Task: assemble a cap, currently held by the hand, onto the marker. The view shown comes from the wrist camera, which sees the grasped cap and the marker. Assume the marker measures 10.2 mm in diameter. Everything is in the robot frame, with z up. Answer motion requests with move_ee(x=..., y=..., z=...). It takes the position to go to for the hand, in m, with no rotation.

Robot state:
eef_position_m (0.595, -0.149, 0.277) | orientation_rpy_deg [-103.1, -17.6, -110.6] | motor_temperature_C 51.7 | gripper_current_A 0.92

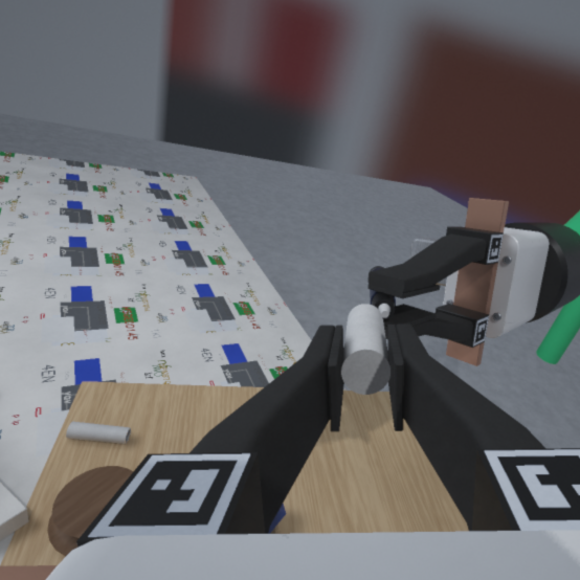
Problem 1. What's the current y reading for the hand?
-0.149
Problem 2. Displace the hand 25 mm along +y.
move_ee(x=0.595, y=-0.124, z=0.277)
